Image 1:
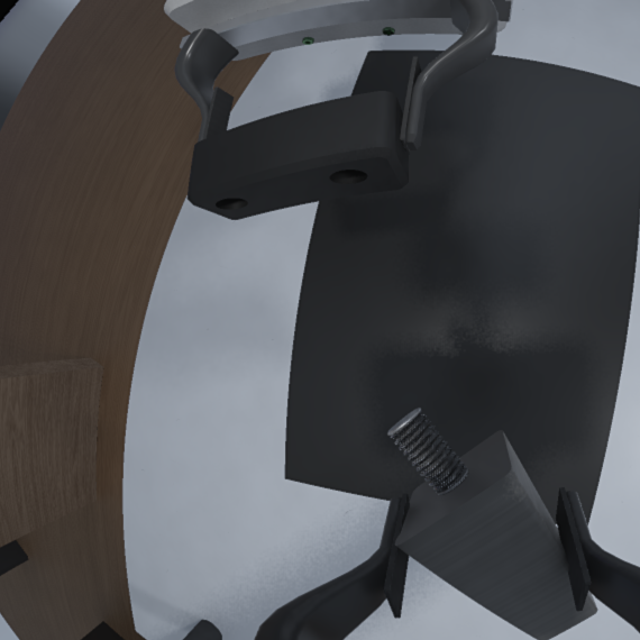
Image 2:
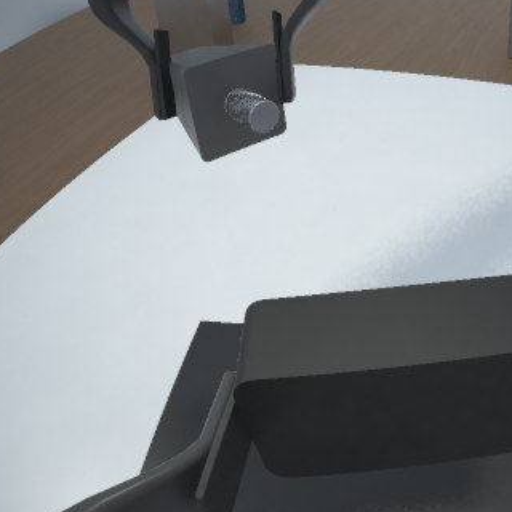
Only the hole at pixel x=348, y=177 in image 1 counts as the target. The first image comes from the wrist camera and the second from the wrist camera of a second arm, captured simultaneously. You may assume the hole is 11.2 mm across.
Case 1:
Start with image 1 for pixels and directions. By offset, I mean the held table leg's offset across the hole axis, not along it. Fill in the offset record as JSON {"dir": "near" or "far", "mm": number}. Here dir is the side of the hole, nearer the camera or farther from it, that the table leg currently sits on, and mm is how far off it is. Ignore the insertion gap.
{"dir": "near", "mm": 23.6}

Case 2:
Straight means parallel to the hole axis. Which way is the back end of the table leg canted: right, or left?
It's canted right.

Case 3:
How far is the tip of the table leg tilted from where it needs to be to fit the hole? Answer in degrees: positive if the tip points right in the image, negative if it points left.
-33°

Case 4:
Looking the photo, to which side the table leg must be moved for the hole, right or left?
Left

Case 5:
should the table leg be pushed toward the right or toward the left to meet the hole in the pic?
toward the left
